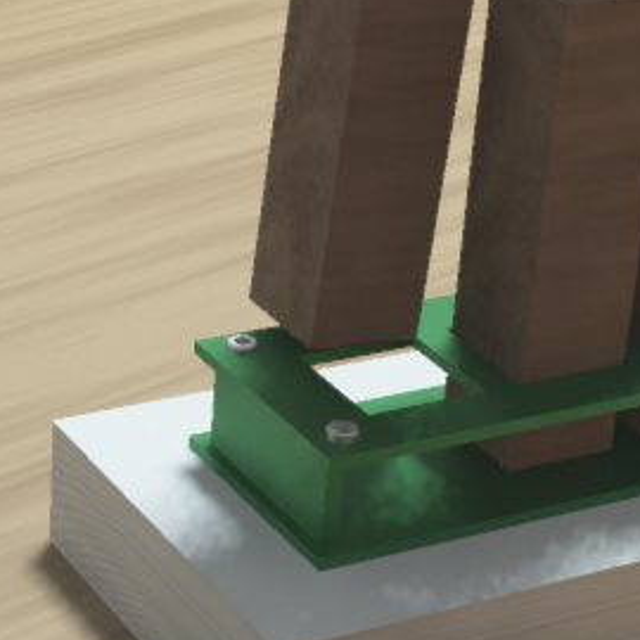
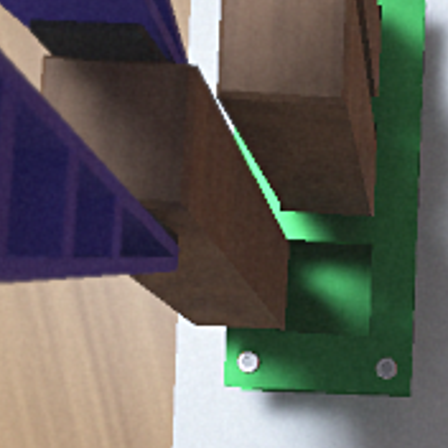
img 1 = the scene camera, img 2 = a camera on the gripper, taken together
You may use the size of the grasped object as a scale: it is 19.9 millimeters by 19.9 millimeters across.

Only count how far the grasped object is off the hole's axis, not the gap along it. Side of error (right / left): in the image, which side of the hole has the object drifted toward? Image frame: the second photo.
Left
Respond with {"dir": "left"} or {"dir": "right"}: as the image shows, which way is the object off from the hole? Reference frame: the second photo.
{"dir": "left"}
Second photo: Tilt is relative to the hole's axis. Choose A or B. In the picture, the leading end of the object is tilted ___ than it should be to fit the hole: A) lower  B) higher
A
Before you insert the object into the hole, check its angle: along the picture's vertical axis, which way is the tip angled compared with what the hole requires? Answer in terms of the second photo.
Down
